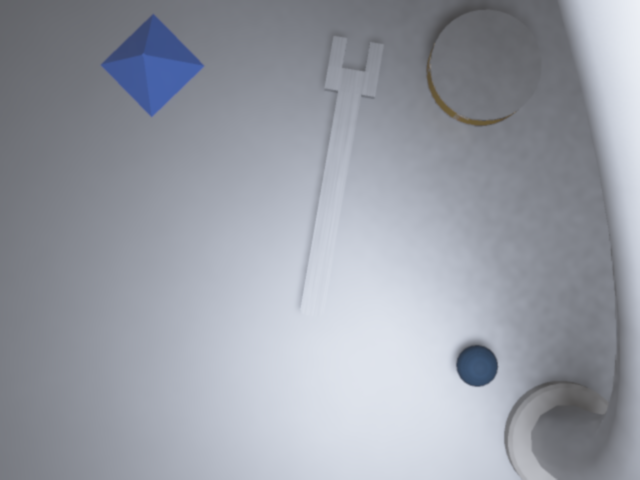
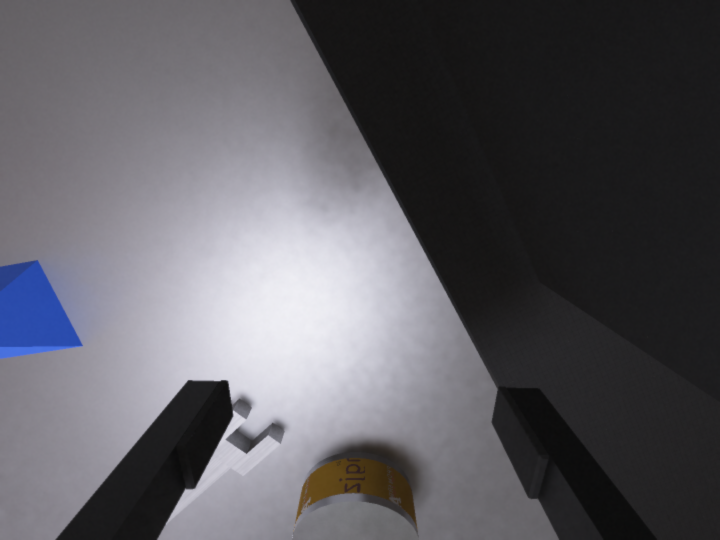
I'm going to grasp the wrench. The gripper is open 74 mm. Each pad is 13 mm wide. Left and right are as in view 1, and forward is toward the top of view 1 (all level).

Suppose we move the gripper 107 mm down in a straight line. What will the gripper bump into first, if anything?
The table
